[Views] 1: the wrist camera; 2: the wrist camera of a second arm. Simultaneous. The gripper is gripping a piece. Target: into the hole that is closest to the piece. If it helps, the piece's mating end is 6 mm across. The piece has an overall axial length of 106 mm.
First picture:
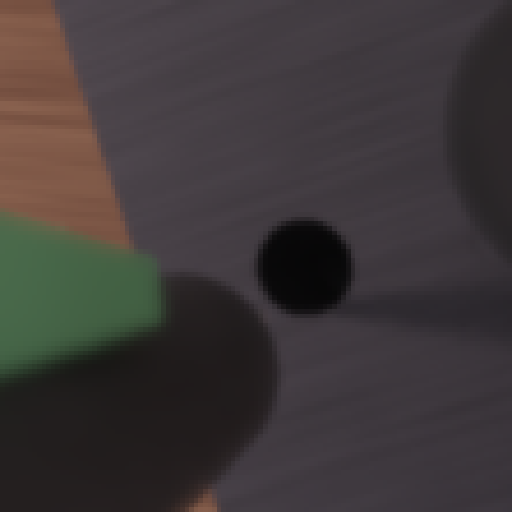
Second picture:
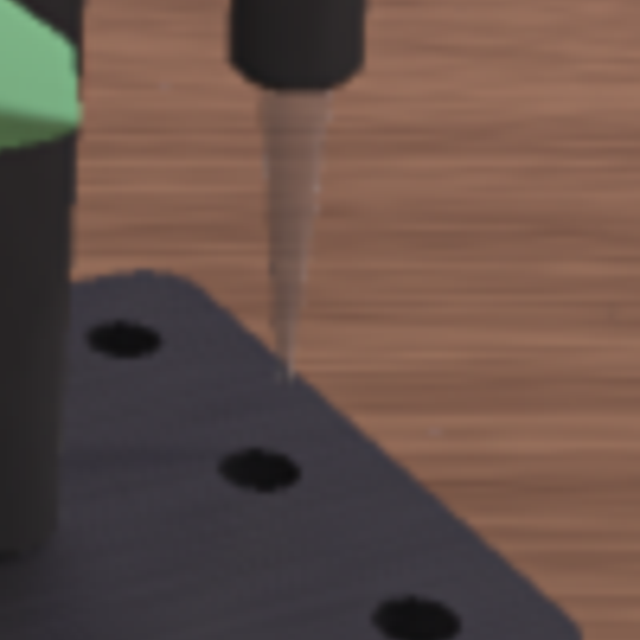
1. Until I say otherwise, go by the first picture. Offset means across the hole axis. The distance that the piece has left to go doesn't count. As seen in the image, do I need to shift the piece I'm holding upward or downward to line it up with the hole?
upward
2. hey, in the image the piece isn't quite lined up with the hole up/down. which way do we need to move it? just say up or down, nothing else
up
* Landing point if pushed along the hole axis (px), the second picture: [277, 450]
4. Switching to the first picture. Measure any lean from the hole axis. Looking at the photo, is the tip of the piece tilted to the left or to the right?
To the left.
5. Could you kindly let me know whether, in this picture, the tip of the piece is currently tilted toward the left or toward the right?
The tip is tilted toward the left.
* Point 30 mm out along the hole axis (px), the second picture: [288, 132]
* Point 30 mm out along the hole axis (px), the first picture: [217, 288]
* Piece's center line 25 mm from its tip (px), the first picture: [190, 365]
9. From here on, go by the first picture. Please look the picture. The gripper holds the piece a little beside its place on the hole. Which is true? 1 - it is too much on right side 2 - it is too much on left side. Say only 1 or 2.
2
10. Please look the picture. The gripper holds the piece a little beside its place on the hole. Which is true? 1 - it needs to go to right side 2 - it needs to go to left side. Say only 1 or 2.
1
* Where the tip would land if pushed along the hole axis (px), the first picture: [274, 311]
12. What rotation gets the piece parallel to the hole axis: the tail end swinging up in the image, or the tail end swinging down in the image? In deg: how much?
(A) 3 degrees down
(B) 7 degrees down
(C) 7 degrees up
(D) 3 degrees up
D
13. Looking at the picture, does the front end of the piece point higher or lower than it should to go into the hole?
higher
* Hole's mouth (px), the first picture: [304, 267]
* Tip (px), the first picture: [257, 317]
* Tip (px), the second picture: [284, 381]
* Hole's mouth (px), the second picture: [259, 470]
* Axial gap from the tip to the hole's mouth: 6.5 mm
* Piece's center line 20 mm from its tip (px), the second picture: [292, 152]
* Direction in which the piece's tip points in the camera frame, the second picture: [0.01, 0.91, 0.41]
